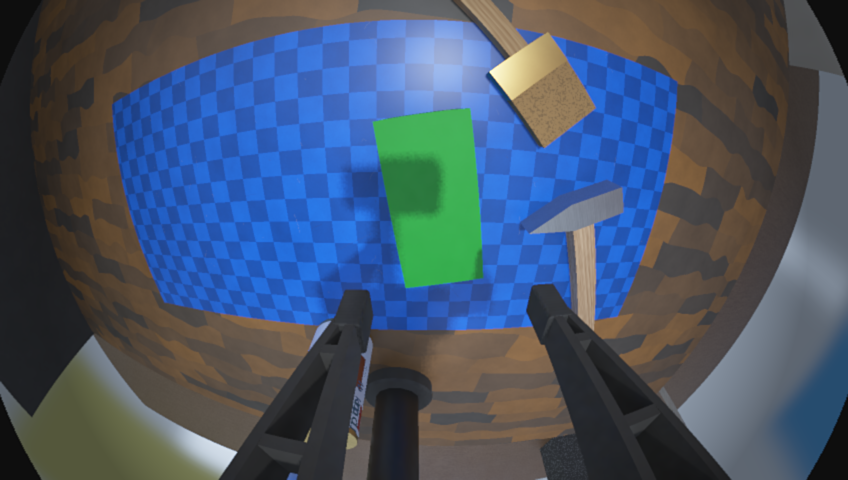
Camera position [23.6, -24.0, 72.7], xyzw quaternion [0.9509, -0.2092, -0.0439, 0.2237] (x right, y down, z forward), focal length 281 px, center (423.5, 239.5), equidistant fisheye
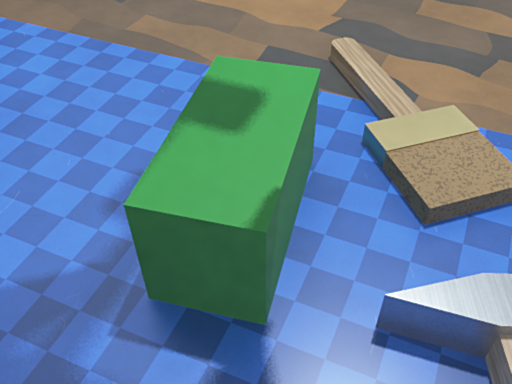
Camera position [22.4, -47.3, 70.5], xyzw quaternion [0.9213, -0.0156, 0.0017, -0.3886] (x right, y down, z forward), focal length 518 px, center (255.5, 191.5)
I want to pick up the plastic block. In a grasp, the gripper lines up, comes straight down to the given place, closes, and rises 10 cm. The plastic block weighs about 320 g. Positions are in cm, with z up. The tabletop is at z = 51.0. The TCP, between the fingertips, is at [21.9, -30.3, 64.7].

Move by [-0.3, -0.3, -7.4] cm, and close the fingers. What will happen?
The fingers miss it, and close on air.

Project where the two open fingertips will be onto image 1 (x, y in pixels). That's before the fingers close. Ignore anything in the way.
[387, 229] and [484, 228]

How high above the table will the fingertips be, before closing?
6.2 cm
